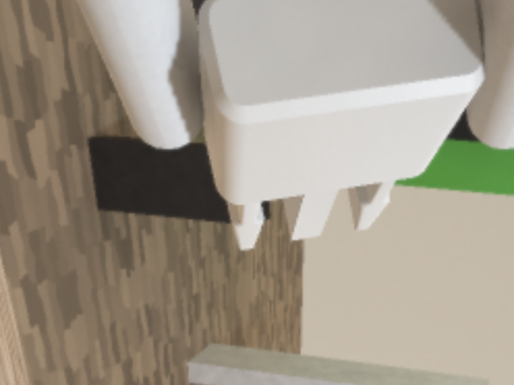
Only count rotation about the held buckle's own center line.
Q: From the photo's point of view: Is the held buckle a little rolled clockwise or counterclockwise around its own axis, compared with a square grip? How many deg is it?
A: Counterclockwise, 12°
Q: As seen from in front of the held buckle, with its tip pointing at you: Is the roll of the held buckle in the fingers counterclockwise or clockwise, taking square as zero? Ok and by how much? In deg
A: Clockwise, 12°
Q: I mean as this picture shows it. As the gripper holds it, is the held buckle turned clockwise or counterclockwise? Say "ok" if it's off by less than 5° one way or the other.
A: Counterclockwise
